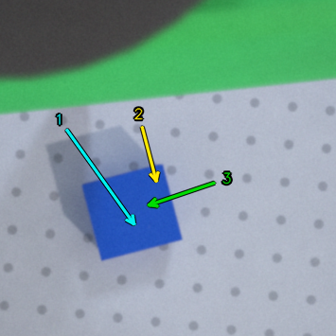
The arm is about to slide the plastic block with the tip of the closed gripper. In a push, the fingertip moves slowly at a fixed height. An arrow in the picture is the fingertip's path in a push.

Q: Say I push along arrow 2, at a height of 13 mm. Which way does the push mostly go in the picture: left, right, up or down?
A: down

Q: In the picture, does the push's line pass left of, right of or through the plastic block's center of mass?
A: Right of it

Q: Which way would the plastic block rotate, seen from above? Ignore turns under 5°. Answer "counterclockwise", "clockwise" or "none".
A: clockwise
